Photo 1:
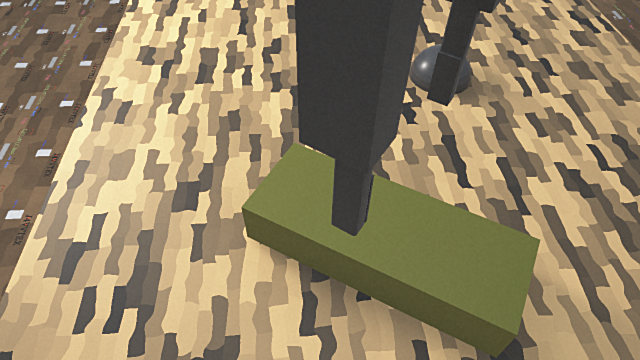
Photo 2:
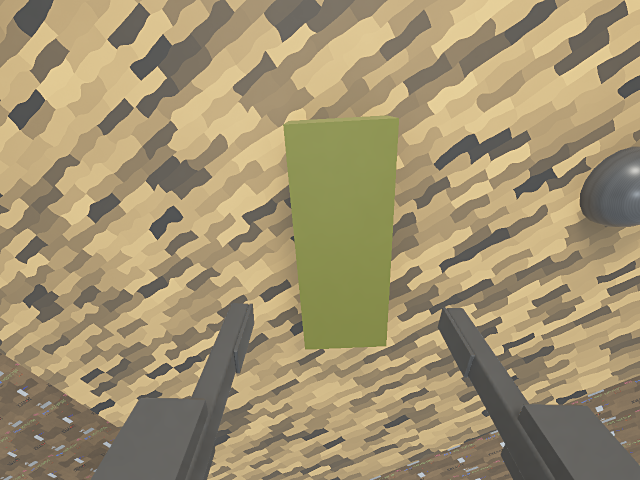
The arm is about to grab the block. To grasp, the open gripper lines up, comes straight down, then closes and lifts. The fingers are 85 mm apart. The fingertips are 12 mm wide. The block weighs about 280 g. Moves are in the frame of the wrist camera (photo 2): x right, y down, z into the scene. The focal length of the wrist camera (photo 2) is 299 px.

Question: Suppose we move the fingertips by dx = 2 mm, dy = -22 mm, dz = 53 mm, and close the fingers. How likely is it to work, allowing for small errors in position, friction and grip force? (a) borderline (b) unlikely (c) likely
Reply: b
